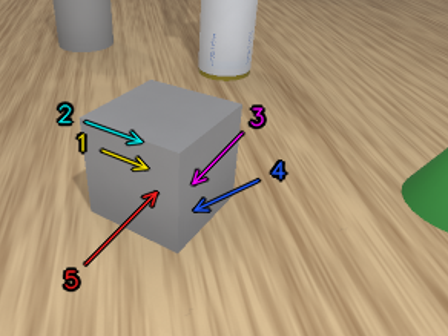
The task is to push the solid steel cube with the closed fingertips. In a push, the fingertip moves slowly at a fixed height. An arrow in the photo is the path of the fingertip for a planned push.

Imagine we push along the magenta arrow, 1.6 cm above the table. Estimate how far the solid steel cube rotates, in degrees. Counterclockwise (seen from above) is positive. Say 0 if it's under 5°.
-17
